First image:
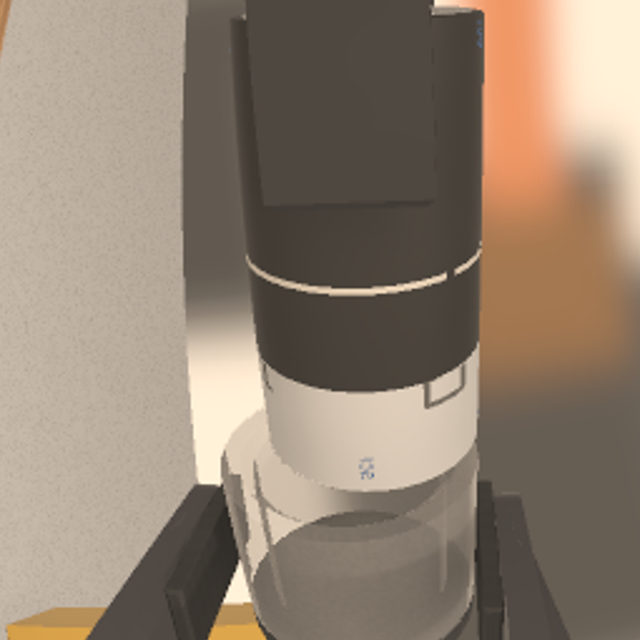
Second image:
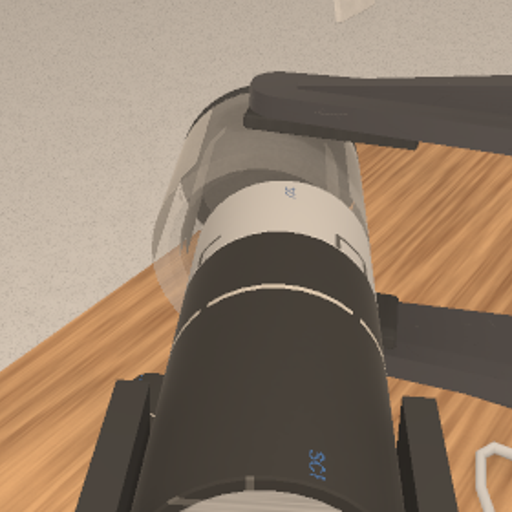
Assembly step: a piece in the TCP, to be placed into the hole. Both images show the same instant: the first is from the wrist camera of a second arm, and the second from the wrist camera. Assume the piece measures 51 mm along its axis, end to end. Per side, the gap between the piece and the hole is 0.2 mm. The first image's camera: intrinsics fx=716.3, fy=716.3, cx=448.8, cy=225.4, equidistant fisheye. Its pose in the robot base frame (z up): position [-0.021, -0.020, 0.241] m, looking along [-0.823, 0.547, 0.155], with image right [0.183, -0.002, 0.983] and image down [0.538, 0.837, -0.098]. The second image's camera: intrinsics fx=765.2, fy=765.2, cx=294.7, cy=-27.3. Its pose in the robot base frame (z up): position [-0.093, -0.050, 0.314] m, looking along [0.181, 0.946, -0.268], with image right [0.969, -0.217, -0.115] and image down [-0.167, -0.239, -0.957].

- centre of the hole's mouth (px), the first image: (348, 452)
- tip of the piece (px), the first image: (373, 426)
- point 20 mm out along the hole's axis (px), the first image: (337, 322)
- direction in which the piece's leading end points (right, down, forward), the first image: [0.00, 0.94, 0.33]
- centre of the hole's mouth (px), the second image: (260, 253)
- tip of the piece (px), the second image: (283, 258)
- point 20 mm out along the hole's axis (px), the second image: (251, 341)
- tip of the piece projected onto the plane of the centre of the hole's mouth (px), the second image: (284, 232)
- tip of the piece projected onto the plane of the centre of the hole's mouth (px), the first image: (376, 469)

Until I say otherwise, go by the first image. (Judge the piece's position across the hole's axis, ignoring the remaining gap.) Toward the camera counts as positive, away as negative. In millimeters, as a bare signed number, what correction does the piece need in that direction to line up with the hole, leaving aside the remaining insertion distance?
-4.1
